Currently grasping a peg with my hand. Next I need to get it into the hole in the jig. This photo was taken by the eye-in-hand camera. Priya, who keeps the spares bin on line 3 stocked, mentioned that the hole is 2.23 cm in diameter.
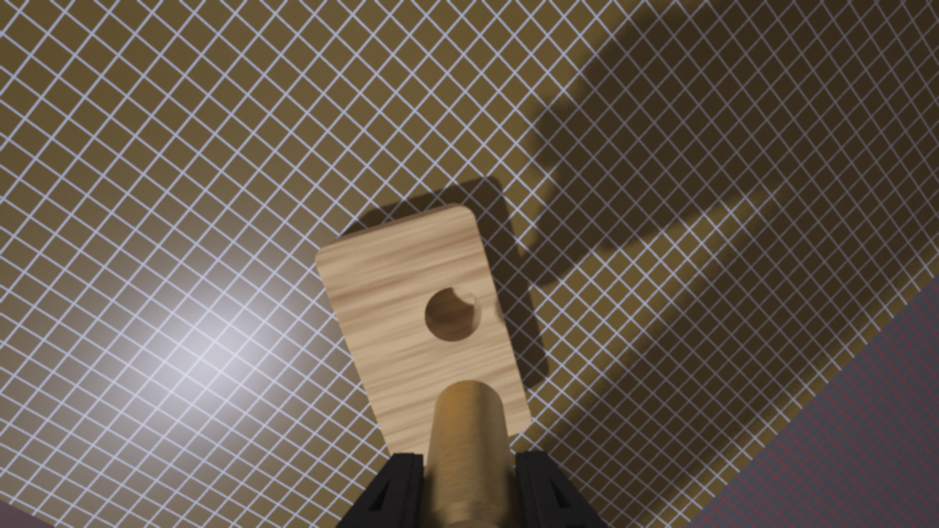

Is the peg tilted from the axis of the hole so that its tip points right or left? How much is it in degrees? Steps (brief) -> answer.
Tip at (468, 407)
30 mm back along its center line: (469, 486)
If it were straight, that would be at (487, 484)
The difference has a component of 17.2 px left
At about 4.6 px/mm, that's 17.2 / 4.6 = 3.7 mm
Its rear end leans asin(3.7 / 30) = 7° that way, so its tip points right
Final answer: 7° right
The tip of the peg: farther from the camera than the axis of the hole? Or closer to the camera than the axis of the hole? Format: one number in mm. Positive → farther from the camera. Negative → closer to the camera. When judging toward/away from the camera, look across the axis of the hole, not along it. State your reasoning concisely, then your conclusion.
Tip at (468, 407), hole at (453, 314)
Gap along the axis ≈ 38.9 mm
Pushed straight in, it lands at (455, 352)
Its miss has a component of 37.1 px farther from the camera
Scale that way ≈ 2.4 px/mm
Offset = 37.1 / 2.4 = 15.5 mm
Final answer: +15.5
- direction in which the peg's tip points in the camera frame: [-0.01, -0.21, 0.98]
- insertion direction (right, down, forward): [-0.13, -0.20, 0.97]
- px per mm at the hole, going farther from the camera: 2.5
